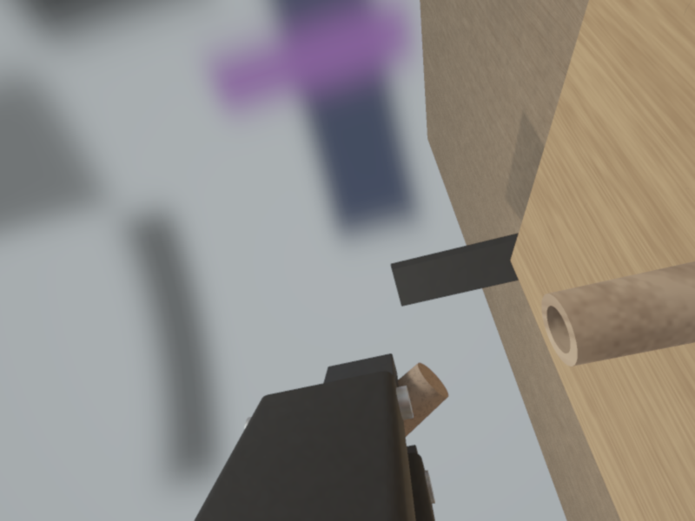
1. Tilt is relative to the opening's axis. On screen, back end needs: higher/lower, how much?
Higher, 28°
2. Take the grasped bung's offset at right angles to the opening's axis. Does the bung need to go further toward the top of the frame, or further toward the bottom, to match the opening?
Further toward the top
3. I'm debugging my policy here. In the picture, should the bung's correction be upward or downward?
Upward
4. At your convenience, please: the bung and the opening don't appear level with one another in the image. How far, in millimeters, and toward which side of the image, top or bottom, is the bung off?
Toward the bottom, 5.9 mm
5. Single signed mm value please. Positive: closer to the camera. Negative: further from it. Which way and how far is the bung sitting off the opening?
10.0
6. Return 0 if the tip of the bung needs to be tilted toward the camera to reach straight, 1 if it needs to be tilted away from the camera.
1
